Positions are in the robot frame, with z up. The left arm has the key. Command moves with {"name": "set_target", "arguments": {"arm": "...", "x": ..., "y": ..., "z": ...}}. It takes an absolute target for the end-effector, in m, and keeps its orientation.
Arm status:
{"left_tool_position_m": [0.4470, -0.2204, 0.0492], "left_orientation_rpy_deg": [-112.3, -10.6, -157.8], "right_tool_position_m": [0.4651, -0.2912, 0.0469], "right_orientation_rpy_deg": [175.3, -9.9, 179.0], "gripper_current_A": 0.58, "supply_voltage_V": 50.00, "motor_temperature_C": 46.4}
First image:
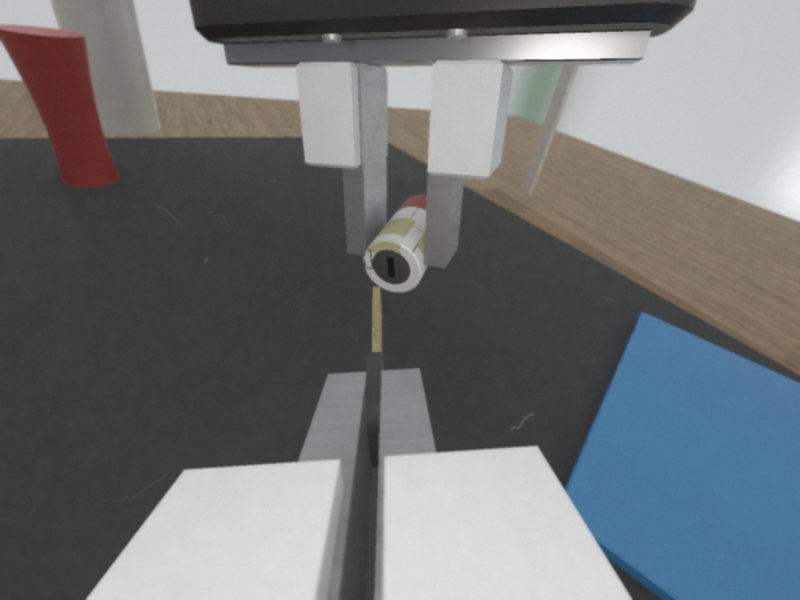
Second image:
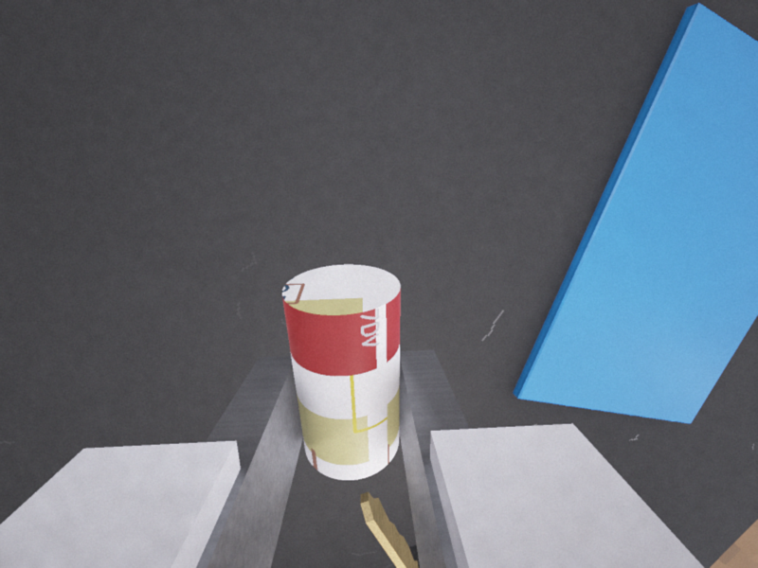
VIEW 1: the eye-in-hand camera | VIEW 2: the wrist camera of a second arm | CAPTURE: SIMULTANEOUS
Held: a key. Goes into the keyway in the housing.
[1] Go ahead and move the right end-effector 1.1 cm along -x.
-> {"name": "set_target", "arguments": {"arm": "right", "x": 0.4541, "y": -0.2912, "z": 0.0469}}
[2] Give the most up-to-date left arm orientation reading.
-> [-112.3, -10.6, -157.8]
